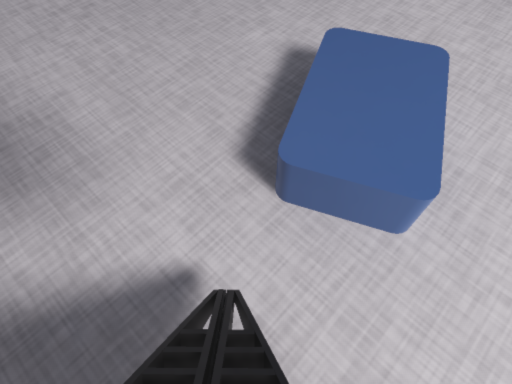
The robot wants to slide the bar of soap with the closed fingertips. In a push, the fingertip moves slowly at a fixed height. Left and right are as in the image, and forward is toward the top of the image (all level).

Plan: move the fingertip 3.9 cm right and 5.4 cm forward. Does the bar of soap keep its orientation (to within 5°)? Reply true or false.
true

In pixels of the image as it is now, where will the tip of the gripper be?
[331, 157]

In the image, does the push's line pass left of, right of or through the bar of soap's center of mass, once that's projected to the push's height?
Through it

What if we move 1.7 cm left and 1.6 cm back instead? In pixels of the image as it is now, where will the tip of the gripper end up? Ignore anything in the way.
[163, 352]
